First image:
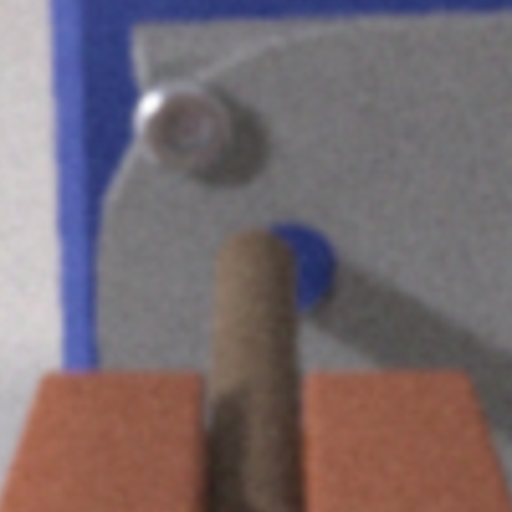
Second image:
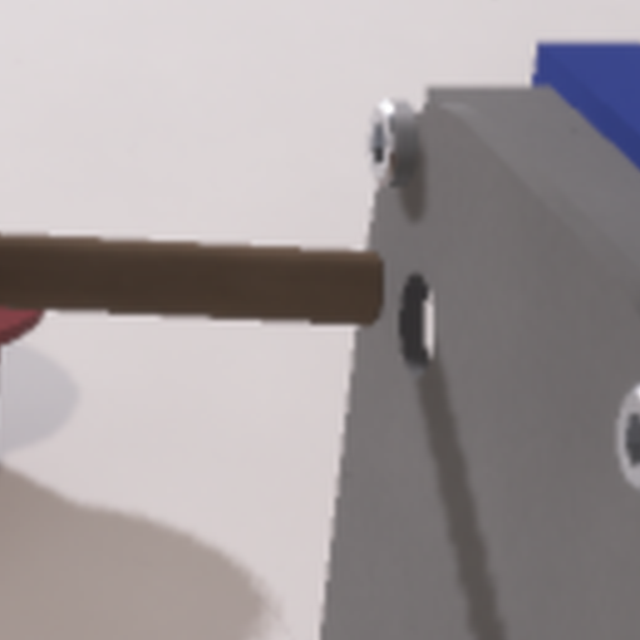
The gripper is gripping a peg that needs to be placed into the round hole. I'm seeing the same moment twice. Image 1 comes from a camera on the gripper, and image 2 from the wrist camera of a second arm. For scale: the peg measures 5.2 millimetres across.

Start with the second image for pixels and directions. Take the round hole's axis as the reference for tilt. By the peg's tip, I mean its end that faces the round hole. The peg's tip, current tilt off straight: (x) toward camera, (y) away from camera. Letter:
x
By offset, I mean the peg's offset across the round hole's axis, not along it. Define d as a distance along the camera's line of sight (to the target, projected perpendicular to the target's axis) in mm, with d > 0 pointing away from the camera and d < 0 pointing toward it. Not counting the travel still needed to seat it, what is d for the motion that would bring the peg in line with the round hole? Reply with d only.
-1.5
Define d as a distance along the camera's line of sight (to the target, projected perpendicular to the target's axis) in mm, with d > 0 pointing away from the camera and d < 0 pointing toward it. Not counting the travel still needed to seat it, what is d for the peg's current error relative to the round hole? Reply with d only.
1.5
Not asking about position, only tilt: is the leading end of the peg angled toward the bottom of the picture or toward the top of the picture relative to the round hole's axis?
Down
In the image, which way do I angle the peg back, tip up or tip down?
Tip up
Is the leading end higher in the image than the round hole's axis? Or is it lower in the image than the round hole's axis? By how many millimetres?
Higher, 2.4 mm
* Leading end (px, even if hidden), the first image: [256, 263]
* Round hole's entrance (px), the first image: [287, 274]
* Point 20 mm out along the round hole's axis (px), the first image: [337, 398]
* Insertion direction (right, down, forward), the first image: [-0.13, -0.41, 0.90]
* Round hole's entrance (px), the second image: [416, 324]
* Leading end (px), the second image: [378, 289]
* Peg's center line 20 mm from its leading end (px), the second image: [85, 274]
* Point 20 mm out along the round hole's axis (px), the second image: [127, 326]
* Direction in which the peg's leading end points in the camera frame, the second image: [1.00, 0.05, 0.02]
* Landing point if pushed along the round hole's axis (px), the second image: [408, 288]
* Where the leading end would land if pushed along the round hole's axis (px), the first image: [251, 252]
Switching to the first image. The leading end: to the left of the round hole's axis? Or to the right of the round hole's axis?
Left
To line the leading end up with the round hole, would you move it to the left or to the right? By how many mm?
Right, 1.7 mm
